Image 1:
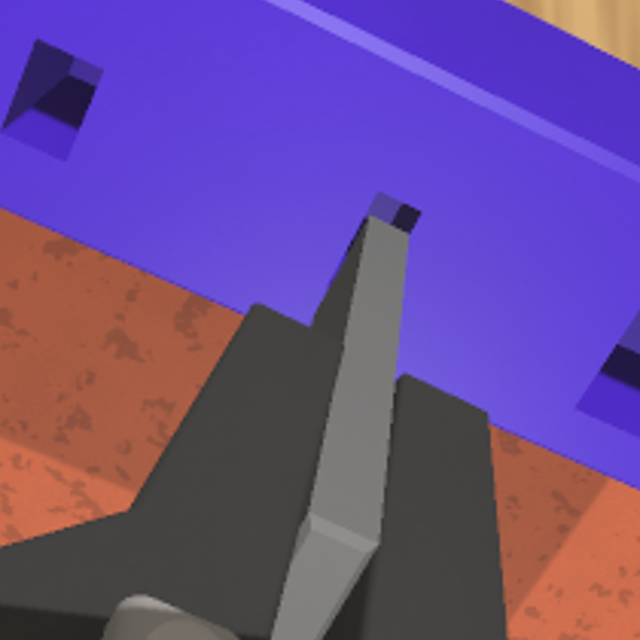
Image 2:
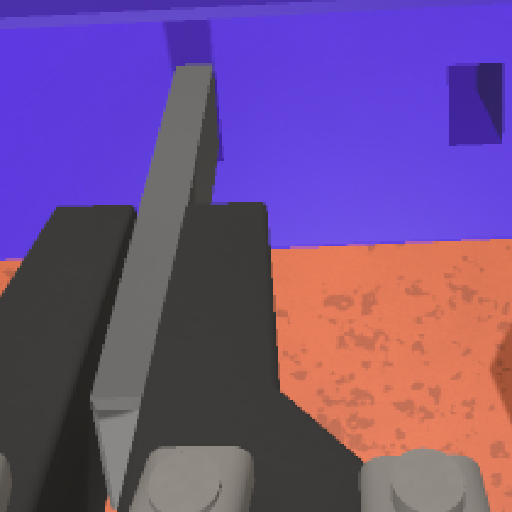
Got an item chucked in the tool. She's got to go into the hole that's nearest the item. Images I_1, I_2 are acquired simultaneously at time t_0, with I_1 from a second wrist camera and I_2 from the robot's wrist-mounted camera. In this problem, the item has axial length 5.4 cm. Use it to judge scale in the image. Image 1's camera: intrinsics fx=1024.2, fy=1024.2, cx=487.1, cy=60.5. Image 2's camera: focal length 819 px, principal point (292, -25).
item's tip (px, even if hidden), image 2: (198, 104)
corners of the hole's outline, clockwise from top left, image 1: (378, 191), (422, 211), (369, 306), (326, 286)
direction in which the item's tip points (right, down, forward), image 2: [0.00, -0.41, 0.91]
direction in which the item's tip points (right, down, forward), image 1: [-0.04, -0.22, 0.97]
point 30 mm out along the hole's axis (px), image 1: (330, 421)
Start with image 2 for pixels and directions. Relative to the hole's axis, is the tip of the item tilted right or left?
left
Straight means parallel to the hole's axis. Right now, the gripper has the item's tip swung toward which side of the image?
Left
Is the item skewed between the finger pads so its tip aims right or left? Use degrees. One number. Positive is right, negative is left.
0
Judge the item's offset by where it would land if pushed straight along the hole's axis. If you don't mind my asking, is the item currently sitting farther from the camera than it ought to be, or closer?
closer
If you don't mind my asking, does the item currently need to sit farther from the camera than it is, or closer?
farther
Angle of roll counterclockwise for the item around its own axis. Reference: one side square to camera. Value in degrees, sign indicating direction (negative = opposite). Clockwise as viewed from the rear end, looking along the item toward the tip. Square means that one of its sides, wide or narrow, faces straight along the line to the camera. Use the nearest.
14
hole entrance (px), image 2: (200, 118)
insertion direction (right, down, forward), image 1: [0.03, -0.34, 0.94]
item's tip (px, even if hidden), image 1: (362, 271)
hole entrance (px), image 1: (373, 249)
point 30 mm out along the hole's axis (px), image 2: (167, 240)
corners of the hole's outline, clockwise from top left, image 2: (176, 73), (215, 71), (223, 161), (185, 163)
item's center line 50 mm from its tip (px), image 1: (302, 575)
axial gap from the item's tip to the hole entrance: 1.0 mm
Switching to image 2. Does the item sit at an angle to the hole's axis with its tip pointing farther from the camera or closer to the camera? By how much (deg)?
closer, 7°
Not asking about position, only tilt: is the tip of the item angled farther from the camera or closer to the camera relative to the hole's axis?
closer
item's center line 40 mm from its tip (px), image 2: (155, 329)
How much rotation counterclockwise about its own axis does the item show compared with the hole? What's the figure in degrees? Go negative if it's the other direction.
-2
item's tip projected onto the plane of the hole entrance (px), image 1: (363, 267)
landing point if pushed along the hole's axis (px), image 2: (199, 101)
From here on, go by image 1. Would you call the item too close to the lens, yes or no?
No
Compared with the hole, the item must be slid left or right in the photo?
Right
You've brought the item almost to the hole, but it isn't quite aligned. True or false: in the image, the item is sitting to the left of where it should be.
True
